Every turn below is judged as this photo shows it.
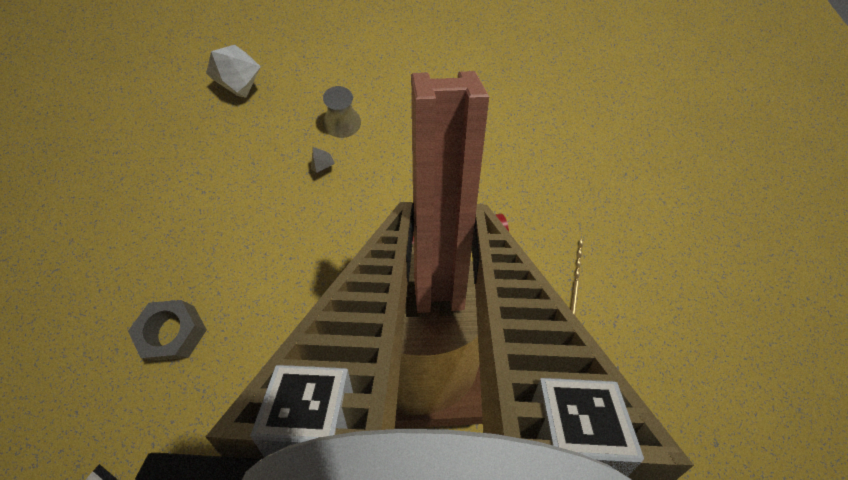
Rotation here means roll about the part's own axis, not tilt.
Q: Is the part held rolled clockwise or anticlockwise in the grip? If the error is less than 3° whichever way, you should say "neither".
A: anticlockwise
